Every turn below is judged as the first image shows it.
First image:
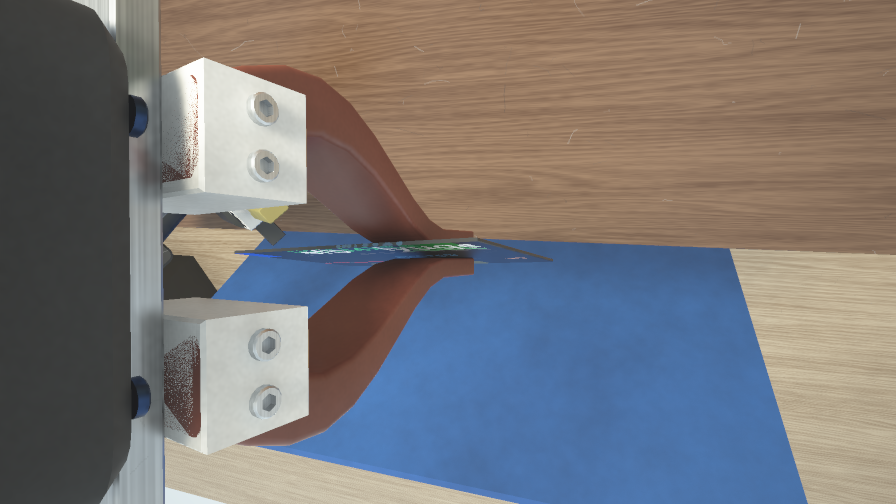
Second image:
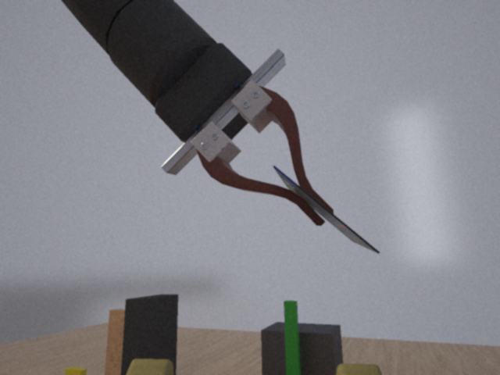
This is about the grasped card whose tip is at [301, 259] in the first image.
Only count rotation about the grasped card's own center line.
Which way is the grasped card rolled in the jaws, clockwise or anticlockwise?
clockwise
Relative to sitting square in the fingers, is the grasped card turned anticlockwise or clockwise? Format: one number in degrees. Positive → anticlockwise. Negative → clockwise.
-6
